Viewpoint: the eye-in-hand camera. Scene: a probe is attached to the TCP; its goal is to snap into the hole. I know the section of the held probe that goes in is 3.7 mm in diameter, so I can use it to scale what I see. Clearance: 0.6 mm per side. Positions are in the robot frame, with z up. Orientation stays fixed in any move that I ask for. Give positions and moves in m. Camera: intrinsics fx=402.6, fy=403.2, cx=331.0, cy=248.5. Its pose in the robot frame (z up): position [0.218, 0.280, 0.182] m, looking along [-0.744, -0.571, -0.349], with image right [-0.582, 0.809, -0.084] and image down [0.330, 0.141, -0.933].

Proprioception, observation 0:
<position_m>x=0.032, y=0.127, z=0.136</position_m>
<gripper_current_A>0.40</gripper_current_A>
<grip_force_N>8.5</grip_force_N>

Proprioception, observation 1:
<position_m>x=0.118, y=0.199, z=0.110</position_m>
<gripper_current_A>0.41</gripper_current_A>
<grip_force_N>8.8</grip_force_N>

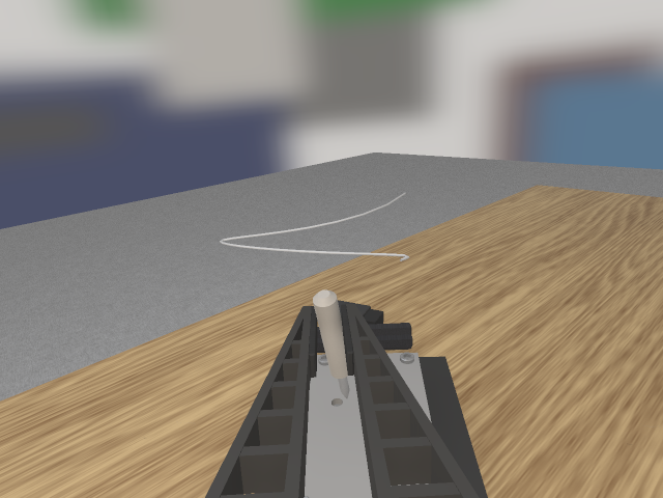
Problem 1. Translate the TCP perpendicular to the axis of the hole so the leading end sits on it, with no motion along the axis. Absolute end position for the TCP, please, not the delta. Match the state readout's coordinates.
x=0.120, y=0.195, z=0.110
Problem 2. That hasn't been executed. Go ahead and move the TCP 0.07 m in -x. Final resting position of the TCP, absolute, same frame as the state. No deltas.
x=0.048, y=0.199, z=0.110
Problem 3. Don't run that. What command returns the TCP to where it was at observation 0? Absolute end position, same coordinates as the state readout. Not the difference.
x=0.032, y=0.127, z=0.136
